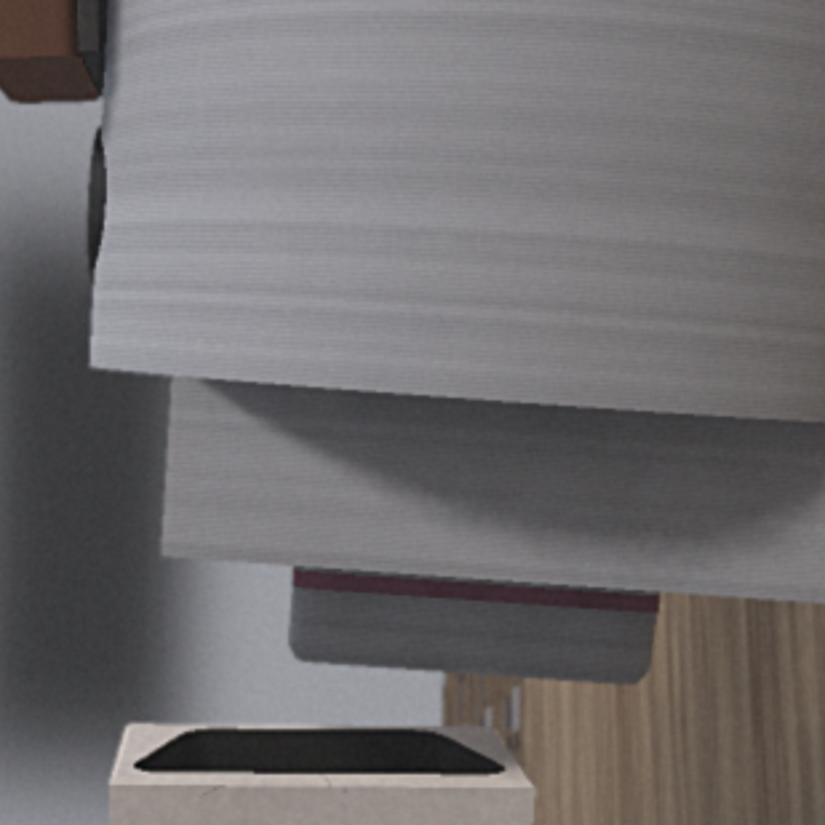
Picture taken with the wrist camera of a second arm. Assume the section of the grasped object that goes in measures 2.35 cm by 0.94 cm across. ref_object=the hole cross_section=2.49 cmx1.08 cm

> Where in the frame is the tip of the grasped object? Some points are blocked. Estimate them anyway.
(457, 658)
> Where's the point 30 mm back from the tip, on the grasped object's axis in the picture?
(508, 194)
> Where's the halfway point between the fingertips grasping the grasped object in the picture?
(525, 66)
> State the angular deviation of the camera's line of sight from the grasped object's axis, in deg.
78°
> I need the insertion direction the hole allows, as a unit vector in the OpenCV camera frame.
[0.00, 0.98, 0.21]
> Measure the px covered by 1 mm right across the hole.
14.4
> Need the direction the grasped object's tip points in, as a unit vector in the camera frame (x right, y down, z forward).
[-0.07, 0.98, 0.21]
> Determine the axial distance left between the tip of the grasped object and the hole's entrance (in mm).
7 mm
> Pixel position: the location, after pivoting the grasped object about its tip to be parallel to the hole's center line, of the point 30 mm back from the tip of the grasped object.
(477, 193)
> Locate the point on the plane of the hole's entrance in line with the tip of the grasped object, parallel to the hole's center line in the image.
(453, 755)
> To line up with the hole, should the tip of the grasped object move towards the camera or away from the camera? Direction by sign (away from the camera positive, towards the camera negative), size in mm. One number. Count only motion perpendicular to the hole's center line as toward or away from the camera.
0
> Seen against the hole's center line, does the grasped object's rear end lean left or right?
Right
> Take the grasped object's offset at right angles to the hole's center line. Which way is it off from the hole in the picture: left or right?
Right
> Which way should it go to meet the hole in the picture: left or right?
Left
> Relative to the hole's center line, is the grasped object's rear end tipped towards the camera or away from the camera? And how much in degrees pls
Away, 1°
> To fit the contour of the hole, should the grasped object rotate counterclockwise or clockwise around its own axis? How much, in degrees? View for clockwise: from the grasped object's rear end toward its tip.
0°
